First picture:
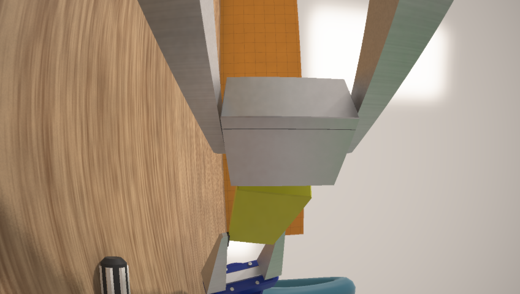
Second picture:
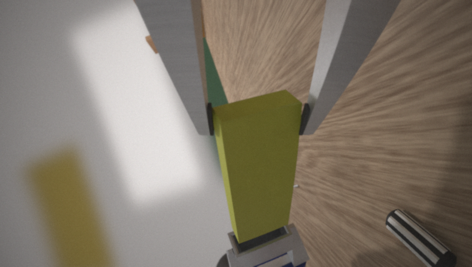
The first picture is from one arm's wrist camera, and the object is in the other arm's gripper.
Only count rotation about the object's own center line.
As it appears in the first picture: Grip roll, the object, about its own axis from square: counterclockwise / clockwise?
clockwise
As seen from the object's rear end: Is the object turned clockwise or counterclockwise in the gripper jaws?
counterclockwise
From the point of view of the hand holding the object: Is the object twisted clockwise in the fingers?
no
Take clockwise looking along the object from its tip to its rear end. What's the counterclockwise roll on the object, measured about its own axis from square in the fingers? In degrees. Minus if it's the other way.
-20
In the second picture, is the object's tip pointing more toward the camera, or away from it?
away
